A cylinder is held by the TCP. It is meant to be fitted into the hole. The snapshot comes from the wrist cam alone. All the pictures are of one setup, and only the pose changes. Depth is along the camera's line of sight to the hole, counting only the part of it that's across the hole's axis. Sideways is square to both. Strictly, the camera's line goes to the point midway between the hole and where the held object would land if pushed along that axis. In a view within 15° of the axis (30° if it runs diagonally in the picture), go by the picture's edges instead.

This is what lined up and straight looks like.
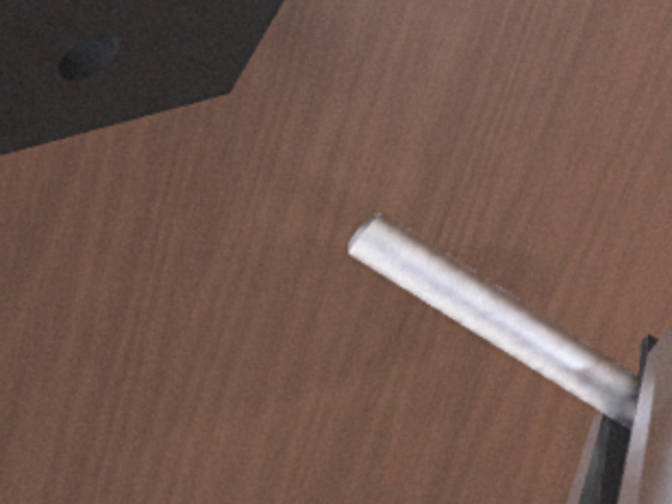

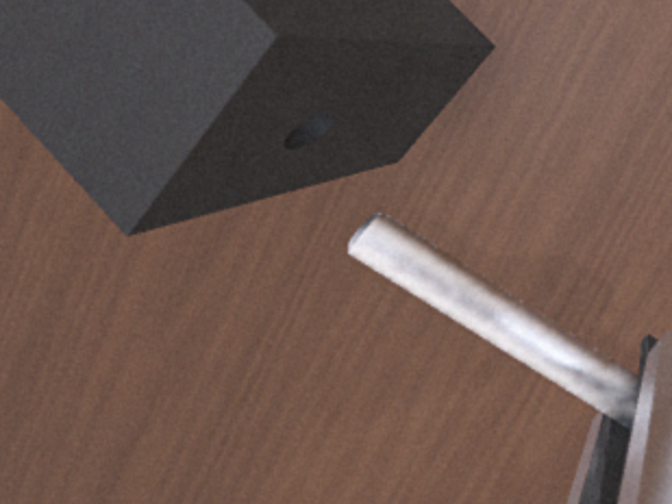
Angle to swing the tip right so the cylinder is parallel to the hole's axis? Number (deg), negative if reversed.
+12

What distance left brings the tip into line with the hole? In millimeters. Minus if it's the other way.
-2.6

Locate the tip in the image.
(362, 229)

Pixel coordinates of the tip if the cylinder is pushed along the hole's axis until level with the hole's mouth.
(288, 152)

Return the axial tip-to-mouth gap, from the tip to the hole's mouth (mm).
10.4

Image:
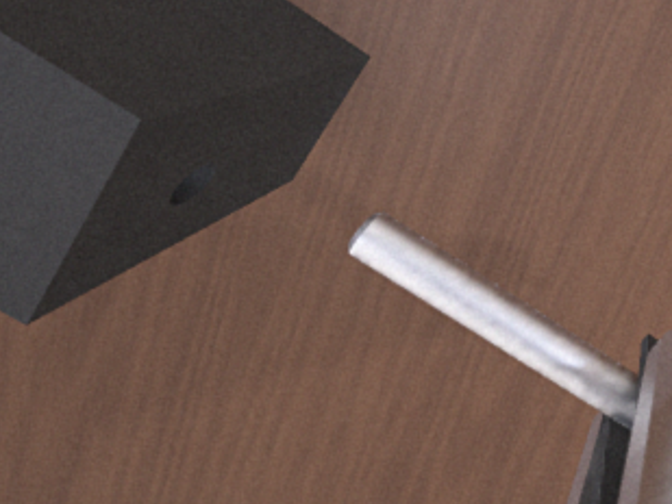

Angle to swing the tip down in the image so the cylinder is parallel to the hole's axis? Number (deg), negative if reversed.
0

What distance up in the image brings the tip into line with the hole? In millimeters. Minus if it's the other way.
-4.3

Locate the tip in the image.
(362, 229)

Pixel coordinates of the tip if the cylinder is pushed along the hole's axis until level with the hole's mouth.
(205, 130)

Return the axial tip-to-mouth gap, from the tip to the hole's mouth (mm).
16.1

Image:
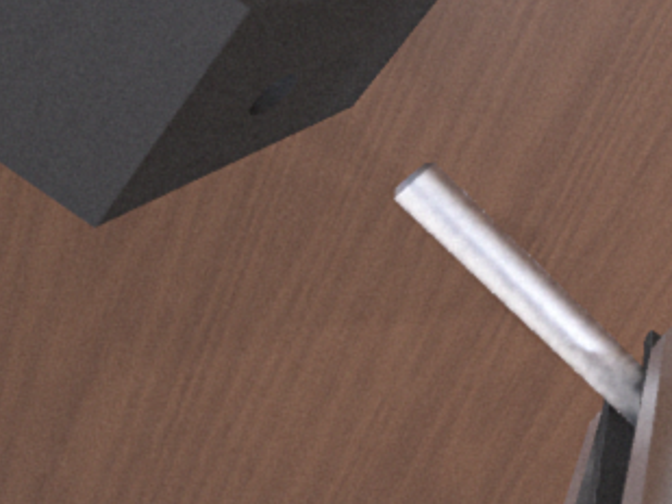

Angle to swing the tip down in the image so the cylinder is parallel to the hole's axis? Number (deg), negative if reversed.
+5

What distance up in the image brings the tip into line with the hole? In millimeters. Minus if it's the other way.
-1.6

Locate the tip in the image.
(410, 175)

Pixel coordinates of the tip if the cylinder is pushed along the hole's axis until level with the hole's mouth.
(284, 76)

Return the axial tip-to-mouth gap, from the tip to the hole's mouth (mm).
13.5

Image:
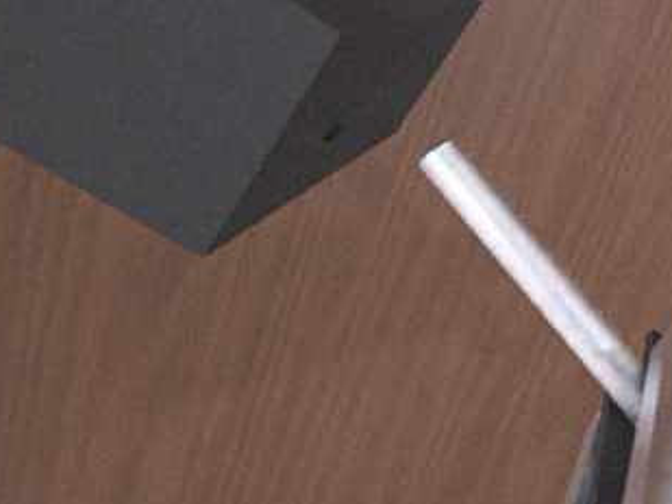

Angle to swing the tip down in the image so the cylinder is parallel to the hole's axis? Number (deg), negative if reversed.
+16

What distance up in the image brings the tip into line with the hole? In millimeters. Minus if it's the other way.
-2.4

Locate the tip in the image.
(435, 148)

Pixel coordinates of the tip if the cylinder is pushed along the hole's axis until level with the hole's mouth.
(369, 105)

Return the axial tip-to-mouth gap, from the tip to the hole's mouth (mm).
7.6

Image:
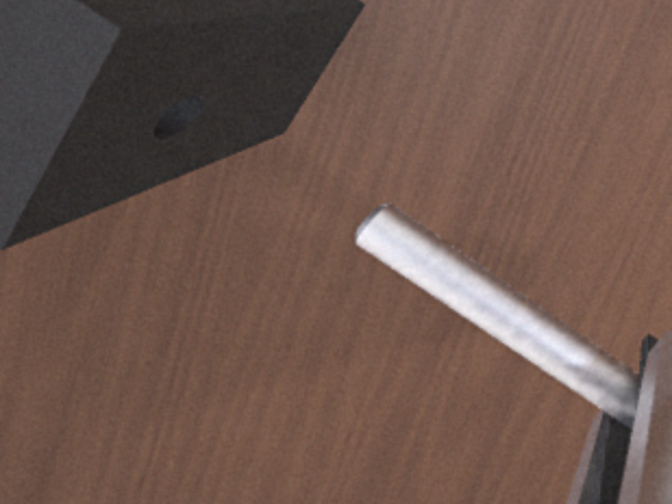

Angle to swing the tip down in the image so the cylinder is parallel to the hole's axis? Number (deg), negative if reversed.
+1

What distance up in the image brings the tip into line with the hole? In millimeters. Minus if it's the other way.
-1.4

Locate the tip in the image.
(368, 219)

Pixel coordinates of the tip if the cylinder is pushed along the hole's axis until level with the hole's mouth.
(178, 96)

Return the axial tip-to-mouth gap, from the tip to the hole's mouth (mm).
19.8
